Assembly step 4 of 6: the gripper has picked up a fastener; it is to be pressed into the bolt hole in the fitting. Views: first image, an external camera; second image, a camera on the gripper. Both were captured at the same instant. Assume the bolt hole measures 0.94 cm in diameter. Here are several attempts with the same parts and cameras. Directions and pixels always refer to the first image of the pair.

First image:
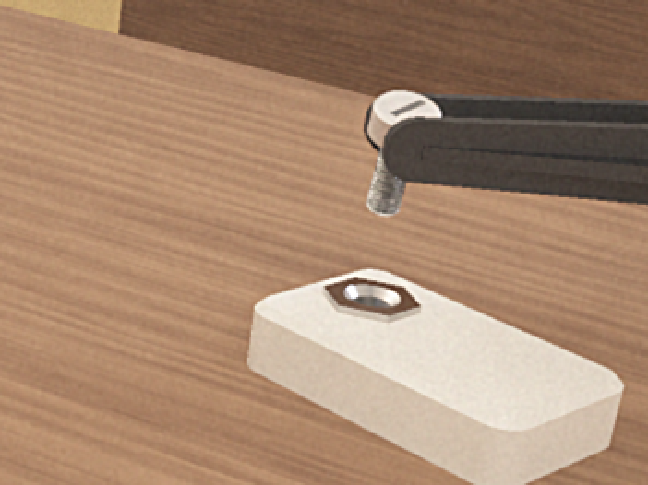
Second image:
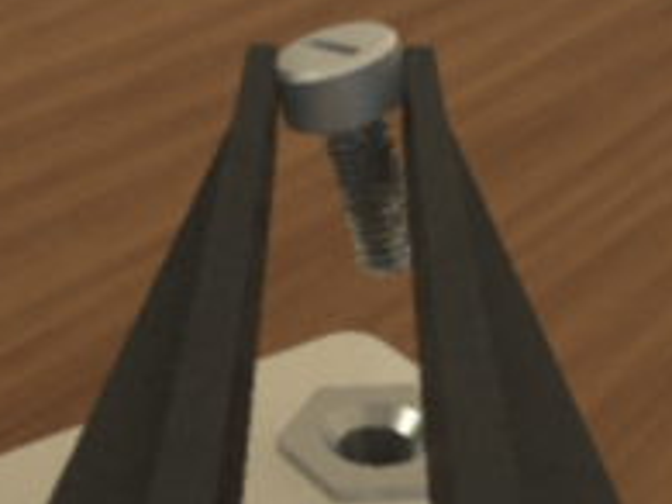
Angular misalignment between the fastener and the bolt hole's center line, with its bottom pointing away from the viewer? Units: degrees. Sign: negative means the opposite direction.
16

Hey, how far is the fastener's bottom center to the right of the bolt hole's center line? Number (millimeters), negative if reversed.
-1.1

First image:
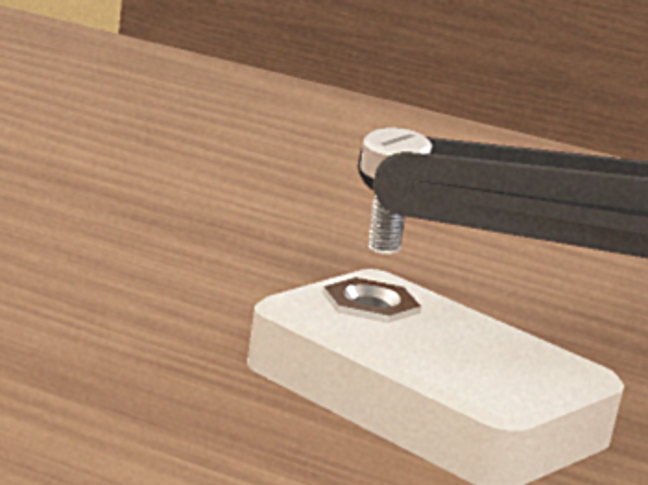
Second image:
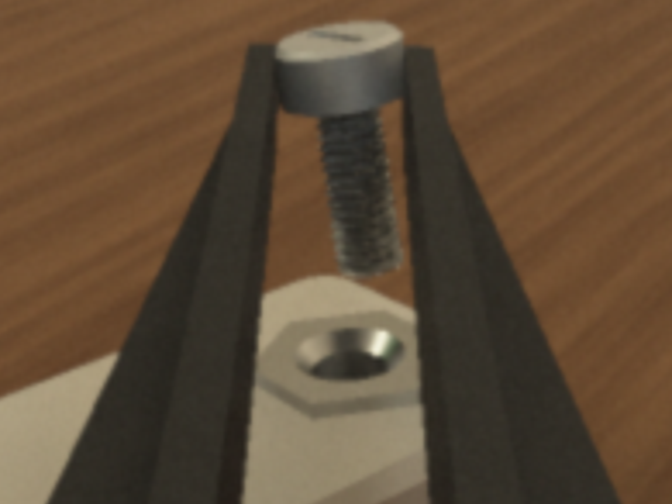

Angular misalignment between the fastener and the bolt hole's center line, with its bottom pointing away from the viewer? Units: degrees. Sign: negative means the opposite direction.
6

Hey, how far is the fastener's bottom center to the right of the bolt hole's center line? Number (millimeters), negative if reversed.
0.9

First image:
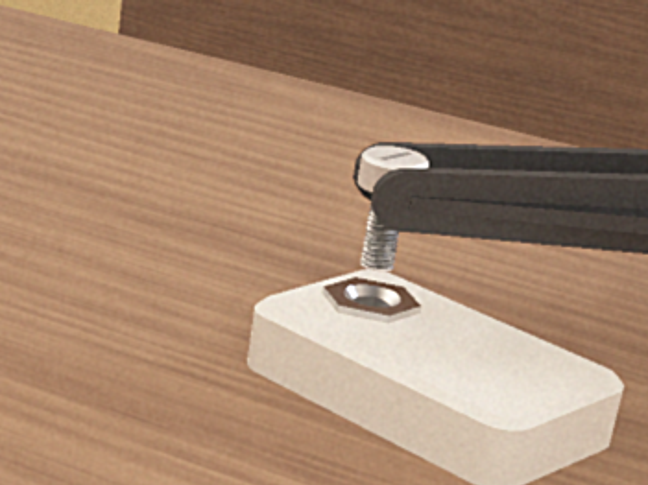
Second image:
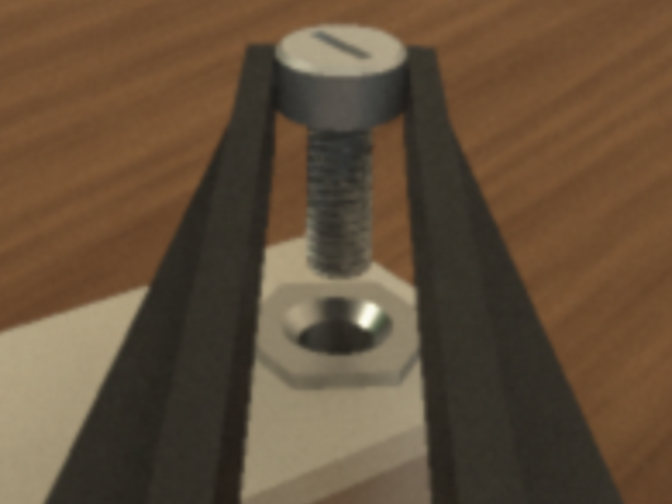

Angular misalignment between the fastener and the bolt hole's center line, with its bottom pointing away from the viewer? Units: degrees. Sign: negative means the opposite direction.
0

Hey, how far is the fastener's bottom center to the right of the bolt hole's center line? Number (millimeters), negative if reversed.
-0.1

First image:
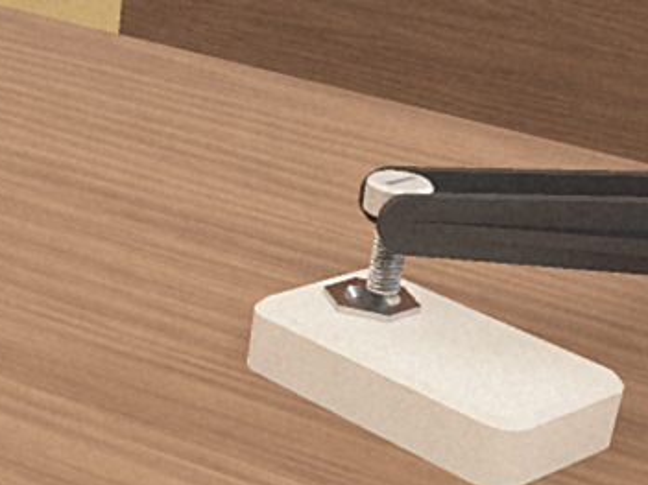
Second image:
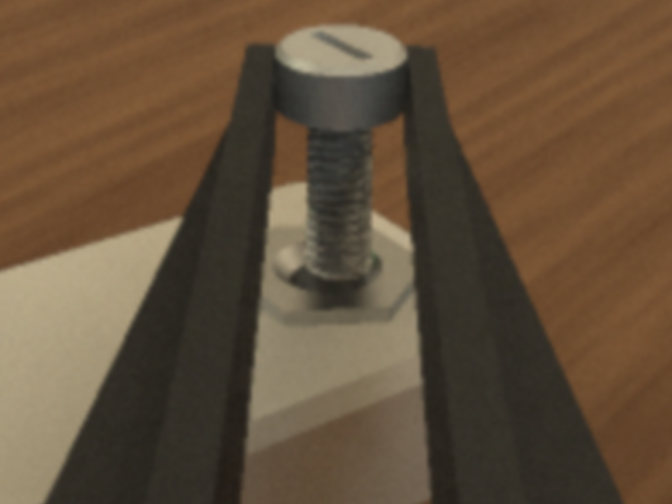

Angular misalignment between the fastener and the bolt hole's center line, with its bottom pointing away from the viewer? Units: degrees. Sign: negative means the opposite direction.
0

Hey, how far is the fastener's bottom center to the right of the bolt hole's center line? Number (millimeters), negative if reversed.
2.1

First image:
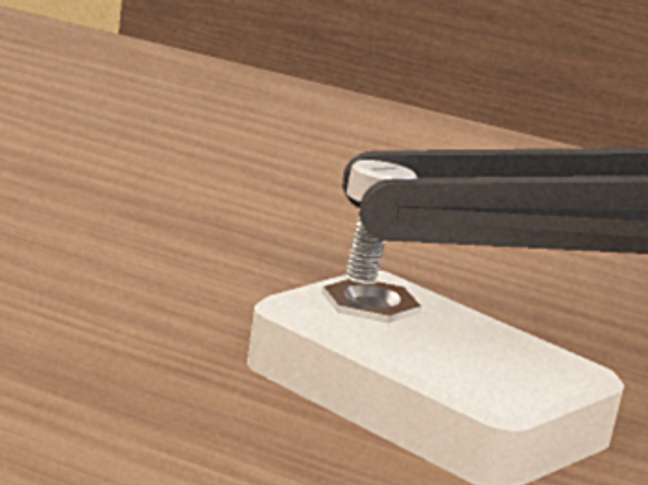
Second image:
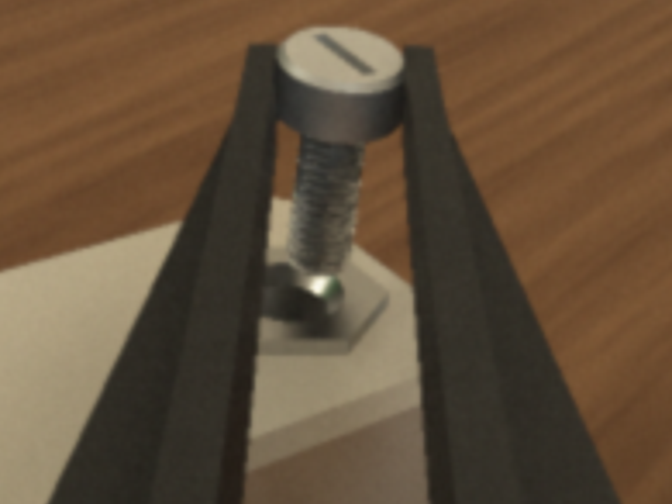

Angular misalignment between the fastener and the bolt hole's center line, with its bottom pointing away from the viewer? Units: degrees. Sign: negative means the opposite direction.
-5

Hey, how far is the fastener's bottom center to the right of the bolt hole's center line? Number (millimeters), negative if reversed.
-3.3
